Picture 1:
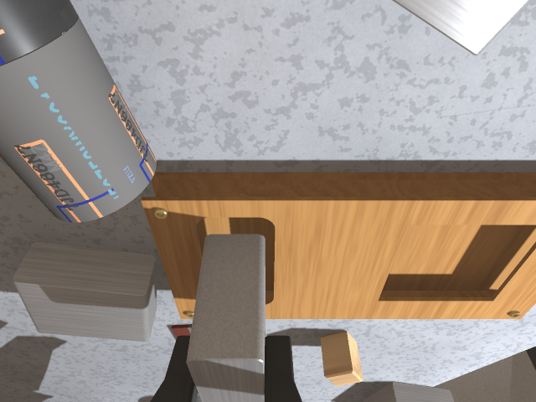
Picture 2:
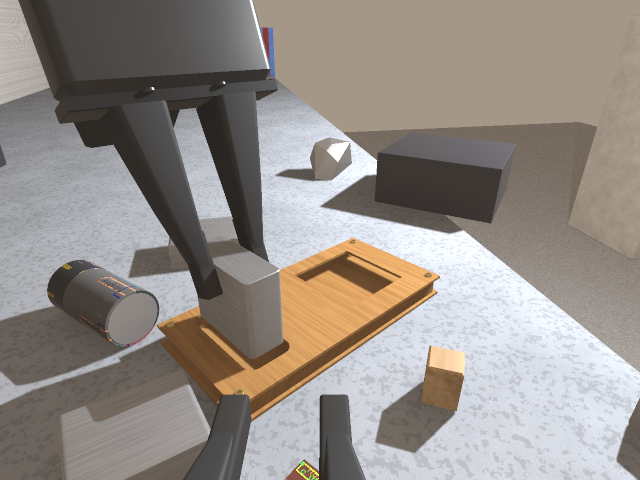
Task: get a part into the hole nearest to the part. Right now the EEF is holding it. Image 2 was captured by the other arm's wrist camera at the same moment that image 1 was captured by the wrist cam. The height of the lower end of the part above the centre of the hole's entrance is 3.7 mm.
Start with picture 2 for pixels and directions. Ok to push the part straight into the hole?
Yes. It's lined up and straight, so slide it straight in.
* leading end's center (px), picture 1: [238, 276]
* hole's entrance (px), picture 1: [239, 267]
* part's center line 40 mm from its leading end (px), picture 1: [231, 384]
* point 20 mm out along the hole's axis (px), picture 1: [236, 314]
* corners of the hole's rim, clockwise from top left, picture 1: [193, 217], [275, 217], [273, 305], [211, 305]
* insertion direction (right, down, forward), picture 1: [0.00, -0.71, 0.71]
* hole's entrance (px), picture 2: [240, 332]
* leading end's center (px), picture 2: [240, 327]
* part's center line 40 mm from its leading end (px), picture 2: [233, 262]
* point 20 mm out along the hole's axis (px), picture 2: [236, 301]
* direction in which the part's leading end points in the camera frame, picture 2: [0.00, 0.89, 0.46]
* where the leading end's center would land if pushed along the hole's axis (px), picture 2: [240, 332]
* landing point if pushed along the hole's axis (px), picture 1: [239, 268]
